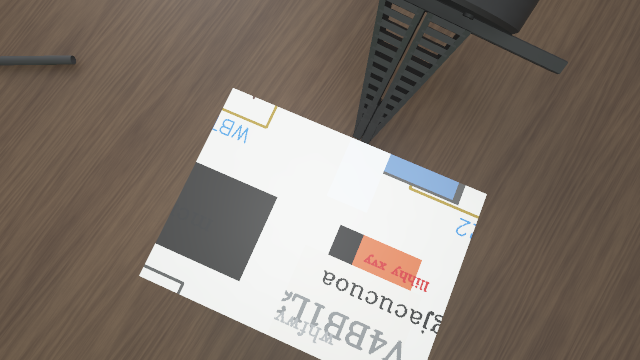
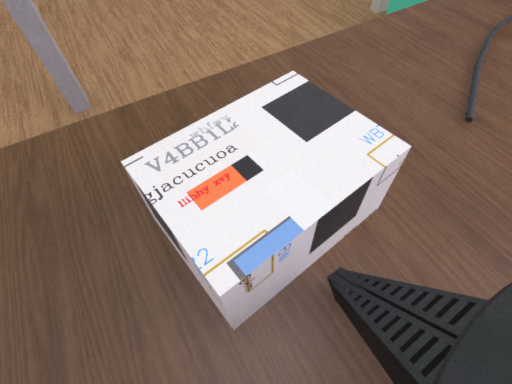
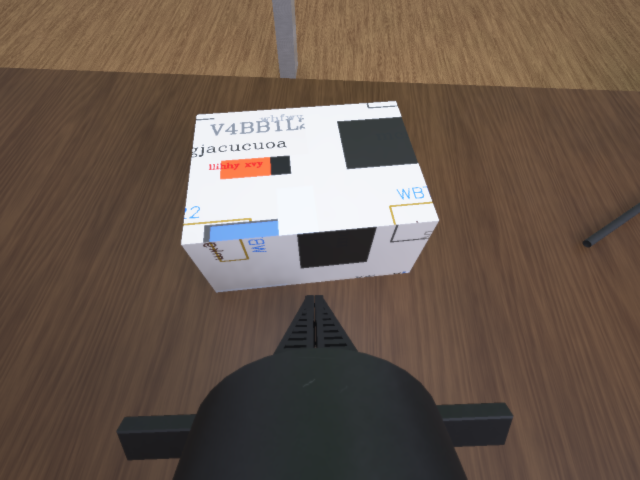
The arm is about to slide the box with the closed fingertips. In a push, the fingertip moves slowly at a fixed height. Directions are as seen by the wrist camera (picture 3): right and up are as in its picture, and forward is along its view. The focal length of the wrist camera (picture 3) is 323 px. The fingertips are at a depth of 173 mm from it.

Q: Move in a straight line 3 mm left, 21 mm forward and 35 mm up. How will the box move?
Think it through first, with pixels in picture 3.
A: The push goes from (314, 308) to (310, 241).
In picture 3, it goes mostly up.
The center of mass is at (306, 196). Projected to the push's height, it's at (307, 217).
The push's line passes through the center of mass.
Pushing up, through the center of mass, slides it with almost no turn.
Answer: It slides along with almost no turn.

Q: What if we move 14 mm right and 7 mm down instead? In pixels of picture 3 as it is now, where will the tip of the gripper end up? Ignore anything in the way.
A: (340, 321)

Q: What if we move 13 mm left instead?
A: (290, 308)

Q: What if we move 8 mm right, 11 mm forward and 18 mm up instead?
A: (328, 272)
